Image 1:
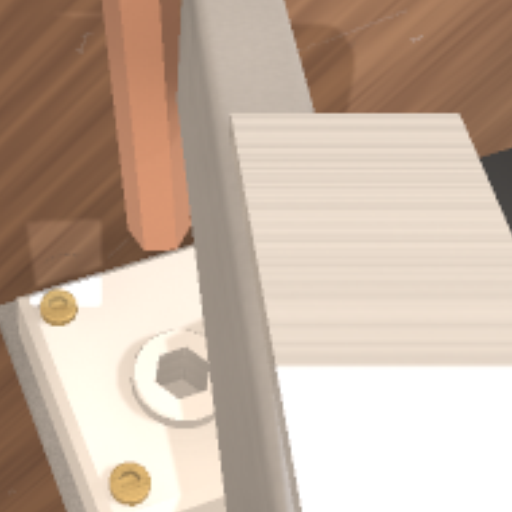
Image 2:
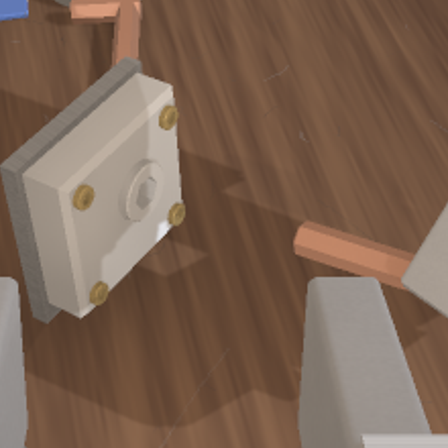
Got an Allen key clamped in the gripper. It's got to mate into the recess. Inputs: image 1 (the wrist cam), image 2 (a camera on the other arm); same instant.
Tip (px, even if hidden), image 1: (159, 229)
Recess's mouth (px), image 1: (182, 372)
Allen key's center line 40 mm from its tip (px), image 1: (142, 30)
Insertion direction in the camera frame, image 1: [0.00, 0.70, 0.71]
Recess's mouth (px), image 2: (146, 193)
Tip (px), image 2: (299, 236)
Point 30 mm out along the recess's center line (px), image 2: (248, 234)
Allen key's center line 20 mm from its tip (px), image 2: (377, 261)
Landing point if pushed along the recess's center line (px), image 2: (160, 180)
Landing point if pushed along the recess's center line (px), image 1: (147, 382)
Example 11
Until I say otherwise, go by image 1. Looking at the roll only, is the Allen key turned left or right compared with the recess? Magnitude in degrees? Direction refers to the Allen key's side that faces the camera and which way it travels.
Left, 20°
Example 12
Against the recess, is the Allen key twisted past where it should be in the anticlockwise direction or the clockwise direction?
clockwise
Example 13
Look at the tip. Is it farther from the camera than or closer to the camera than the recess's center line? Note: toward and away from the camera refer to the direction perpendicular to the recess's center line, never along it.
Closer
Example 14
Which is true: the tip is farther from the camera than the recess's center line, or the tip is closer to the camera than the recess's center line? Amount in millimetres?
Closer, 2 mm
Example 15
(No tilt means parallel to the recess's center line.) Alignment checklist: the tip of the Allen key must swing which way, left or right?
left
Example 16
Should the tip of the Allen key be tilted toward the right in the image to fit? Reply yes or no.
no
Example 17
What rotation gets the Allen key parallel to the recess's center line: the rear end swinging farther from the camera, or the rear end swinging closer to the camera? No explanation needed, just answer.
Farther
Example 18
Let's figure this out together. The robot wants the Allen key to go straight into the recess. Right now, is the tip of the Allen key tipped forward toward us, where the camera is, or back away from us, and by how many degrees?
Back away from us, 2 degrees.
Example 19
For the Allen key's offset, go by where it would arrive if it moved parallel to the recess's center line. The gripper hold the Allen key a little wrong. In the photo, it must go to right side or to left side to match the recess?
Right side
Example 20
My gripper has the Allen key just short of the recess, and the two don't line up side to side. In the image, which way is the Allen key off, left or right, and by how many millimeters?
Left, 5 mm
